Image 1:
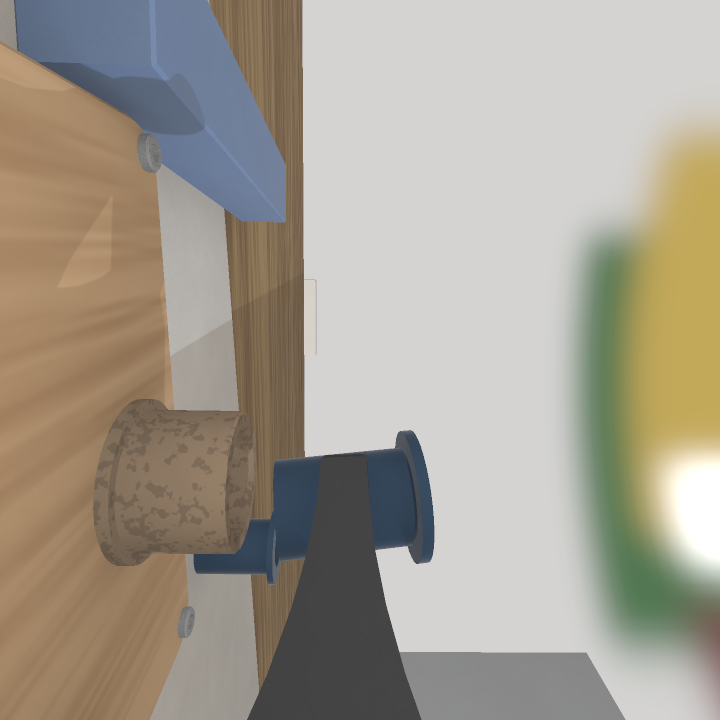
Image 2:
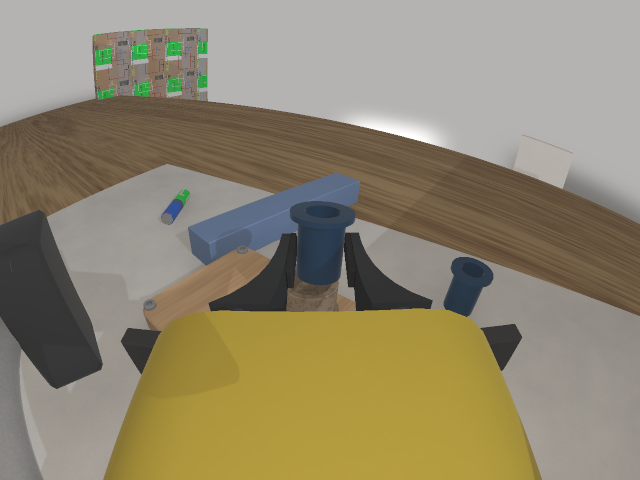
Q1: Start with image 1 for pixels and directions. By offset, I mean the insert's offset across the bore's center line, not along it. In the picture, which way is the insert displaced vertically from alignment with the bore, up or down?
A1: Down

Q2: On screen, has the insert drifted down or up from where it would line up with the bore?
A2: Down

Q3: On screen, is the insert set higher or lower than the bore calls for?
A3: lower

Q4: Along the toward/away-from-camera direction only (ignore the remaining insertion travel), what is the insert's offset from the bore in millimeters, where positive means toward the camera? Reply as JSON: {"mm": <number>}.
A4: {"mm": -1.5}

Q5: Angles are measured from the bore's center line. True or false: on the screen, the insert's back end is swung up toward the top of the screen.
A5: True

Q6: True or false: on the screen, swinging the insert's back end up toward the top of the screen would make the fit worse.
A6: True

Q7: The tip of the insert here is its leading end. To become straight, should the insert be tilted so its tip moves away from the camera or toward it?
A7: It should be tilted so its tip moves away from the camera.

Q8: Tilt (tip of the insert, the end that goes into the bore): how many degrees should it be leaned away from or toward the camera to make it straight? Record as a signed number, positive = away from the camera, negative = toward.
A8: 3°
